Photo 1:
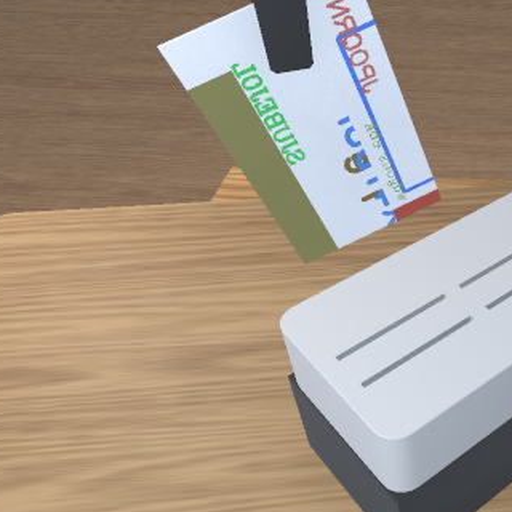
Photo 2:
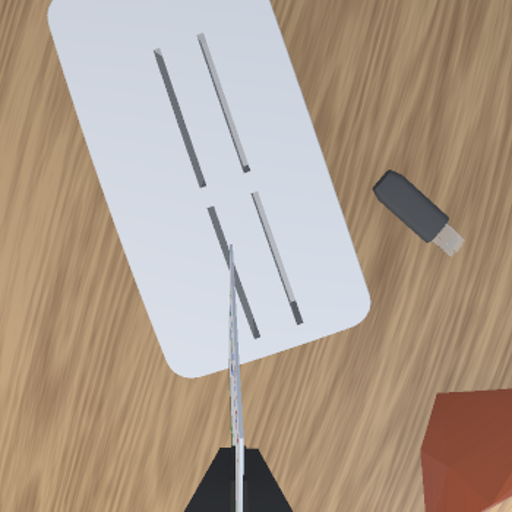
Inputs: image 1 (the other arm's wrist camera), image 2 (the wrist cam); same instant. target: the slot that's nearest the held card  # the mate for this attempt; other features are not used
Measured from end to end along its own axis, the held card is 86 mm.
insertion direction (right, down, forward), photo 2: [-0.02, 0.03, 1.00]
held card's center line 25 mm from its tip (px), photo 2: (232, 365)
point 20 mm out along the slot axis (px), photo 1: (389, 290)
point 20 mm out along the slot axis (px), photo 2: (233, 286)
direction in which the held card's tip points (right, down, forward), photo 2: [-0.05, -0.24, 0.97]
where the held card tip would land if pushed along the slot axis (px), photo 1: (386, 326)
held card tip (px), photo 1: (373, 231)
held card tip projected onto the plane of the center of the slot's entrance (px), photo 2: (232, 281)
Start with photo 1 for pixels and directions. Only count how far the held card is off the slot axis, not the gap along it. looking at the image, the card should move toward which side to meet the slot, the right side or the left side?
the right side
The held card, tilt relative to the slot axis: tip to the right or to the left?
right
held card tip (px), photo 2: (230, 319)
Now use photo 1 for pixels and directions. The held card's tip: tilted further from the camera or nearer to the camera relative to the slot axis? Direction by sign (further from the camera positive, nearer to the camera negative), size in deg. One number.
5
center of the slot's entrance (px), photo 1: (393, 325)
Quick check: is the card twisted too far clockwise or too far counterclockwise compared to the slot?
clockwise
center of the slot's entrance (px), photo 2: (234, 274)
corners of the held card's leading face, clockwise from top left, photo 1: (308, 261), (437, 200), (438, 201), (309, 263)
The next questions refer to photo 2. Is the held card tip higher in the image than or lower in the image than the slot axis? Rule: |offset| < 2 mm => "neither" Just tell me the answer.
lower
